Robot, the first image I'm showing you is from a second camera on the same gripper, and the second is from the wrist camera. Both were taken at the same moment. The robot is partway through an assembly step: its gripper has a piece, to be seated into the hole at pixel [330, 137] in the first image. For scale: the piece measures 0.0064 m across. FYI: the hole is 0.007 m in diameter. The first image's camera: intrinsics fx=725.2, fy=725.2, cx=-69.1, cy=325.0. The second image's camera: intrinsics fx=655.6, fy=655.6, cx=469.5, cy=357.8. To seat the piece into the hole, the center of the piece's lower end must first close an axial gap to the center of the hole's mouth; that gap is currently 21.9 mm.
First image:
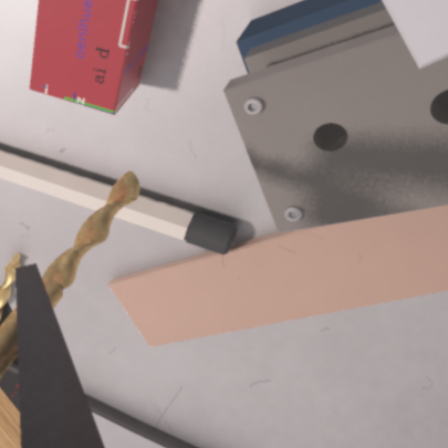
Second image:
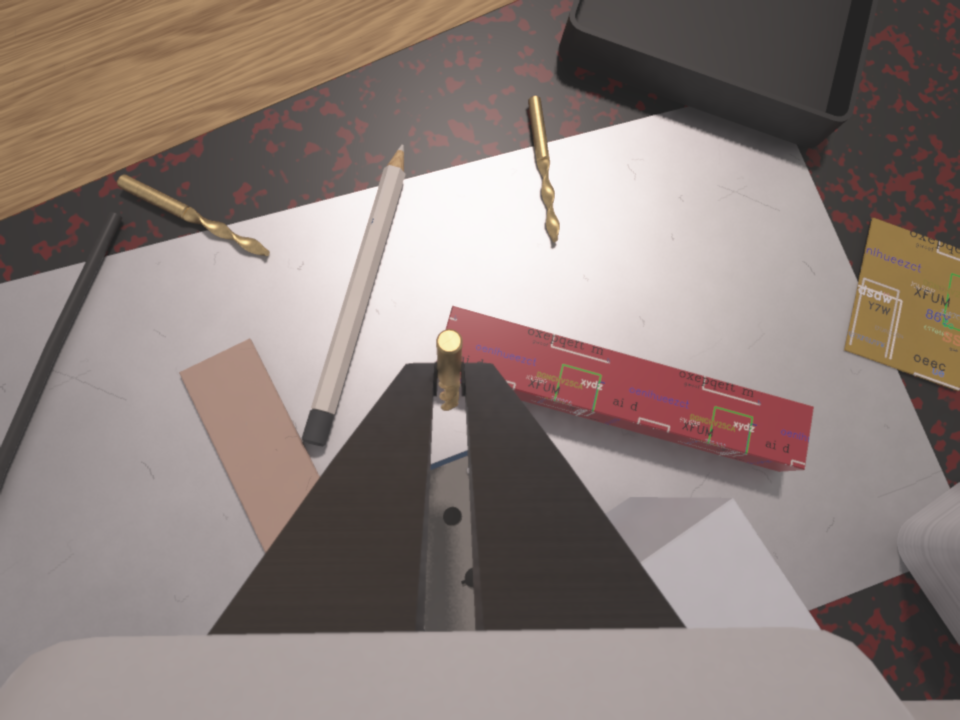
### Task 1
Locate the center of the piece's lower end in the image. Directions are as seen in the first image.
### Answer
[133, 181]

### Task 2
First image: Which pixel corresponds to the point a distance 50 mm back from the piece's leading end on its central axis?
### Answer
[26, 318]

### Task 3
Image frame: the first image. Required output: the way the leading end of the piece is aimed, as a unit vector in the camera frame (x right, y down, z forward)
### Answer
[0.58, -0.66, 0.49]

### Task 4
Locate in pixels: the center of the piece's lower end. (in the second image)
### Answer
[449, 405]

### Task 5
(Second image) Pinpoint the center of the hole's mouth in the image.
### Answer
[452, 516]

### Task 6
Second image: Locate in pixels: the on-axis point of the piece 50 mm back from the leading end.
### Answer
[449, 366]

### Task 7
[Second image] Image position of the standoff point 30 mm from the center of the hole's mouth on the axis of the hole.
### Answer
[458, 519]

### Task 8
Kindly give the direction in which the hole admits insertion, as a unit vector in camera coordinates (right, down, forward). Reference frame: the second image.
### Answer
[-0.09, 0.20, 0.98]

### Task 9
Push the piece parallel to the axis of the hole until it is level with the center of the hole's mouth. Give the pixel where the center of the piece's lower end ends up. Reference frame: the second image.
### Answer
[446, 413]

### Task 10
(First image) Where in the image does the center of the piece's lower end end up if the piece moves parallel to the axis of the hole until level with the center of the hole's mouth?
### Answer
[164, 137]

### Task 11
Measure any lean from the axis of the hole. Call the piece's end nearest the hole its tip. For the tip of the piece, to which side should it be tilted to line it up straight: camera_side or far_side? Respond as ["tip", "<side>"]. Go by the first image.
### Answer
["tip", "far_side"]

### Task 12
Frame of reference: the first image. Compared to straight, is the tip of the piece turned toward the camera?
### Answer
Yes

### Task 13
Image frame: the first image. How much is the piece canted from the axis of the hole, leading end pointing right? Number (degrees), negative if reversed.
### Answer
+3

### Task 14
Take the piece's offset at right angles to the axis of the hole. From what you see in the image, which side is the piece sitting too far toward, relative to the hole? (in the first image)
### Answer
The left

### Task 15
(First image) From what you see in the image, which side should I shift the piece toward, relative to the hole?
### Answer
The right

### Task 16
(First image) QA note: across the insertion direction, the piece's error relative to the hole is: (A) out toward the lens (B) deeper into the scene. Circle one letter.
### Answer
B

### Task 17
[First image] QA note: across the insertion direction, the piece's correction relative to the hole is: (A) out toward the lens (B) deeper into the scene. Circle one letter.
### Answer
A

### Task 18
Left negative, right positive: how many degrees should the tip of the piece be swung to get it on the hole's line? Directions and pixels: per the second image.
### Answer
-3°

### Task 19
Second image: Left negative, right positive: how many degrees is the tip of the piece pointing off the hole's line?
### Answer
3°
